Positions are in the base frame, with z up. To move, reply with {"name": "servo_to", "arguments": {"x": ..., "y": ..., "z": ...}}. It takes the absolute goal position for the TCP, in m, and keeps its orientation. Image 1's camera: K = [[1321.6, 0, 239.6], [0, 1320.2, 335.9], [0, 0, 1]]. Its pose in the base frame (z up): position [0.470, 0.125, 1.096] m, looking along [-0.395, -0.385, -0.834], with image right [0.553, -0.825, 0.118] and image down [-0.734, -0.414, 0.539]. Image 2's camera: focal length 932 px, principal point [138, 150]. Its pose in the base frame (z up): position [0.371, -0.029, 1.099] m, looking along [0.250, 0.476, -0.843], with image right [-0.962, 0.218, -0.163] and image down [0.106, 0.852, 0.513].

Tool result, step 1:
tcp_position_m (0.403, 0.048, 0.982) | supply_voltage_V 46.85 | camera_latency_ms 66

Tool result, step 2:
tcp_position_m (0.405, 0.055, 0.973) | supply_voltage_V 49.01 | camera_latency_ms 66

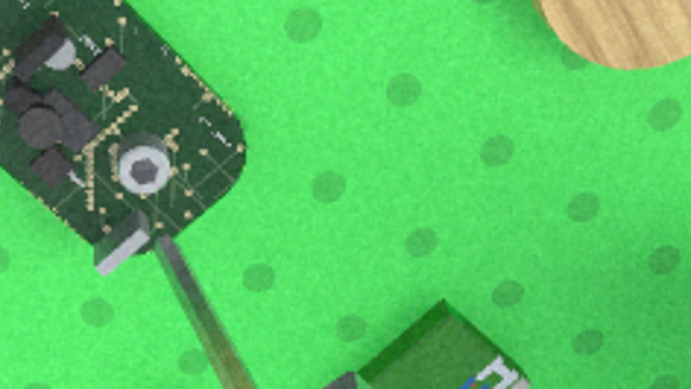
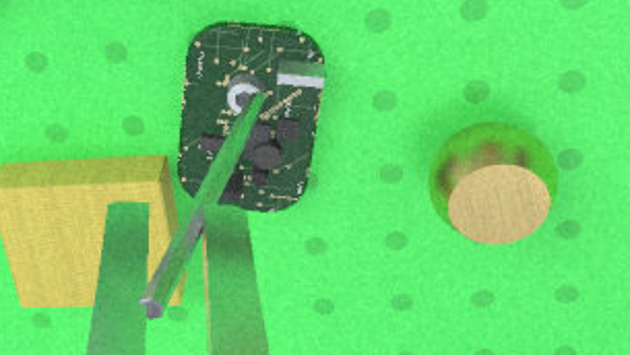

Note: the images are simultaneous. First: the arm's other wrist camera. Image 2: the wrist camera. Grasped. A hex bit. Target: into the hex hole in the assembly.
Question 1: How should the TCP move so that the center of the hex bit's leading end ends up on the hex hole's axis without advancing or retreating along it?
{"name": "servo_to", "arguments": {"x": 0.410, "y": 0.061, "z": 0.973}}

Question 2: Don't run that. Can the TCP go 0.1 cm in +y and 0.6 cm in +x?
{"name": "servo_to", "arguments": {"x": 0.411, "y": 0.056, "z": 0.973}}

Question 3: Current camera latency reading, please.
66 ms

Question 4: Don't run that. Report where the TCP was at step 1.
(0.403, 0.048, 0.982)
